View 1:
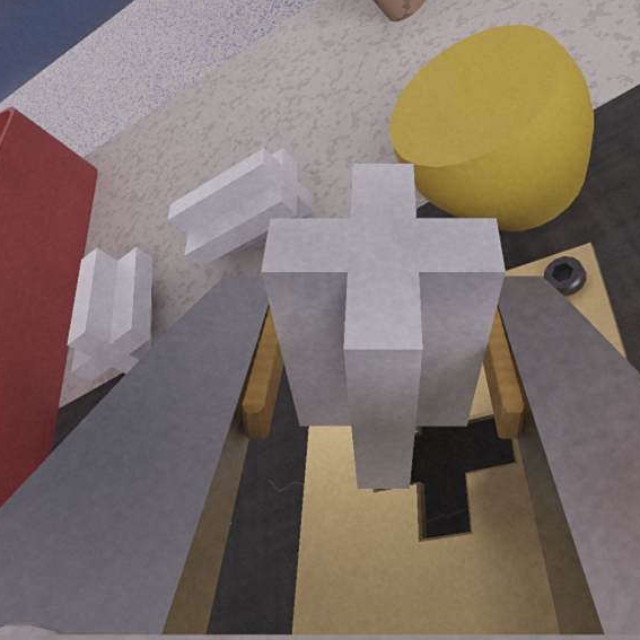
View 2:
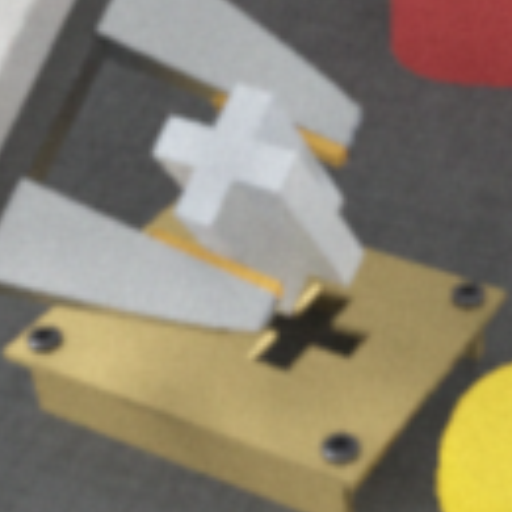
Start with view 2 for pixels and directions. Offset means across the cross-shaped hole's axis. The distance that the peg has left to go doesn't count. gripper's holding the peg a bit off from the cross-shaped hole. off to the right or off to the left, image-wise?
to the right
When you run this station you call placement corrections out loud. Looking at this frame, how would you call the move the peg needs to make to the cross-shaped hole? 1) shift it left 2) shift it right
1
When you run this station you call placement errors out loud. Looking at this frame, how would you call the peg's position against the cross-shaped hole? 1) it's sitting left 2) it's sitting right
2
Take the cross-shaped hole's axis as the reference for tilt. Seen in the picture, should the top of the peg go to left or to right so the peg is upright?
right
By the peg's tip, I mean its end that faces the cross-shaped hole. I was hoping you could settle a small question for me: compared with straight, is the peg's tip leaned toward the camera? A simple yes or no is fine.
No
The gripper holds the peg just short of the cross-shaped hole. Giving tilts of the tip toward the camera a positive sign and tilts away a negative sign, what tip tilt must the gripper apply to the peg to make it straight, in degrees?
+27°
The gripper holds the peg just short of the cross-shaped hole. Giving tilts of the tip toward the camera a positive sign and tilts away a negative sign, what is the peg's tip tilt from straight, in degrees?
-27°
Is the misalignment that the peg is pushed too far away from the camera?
No
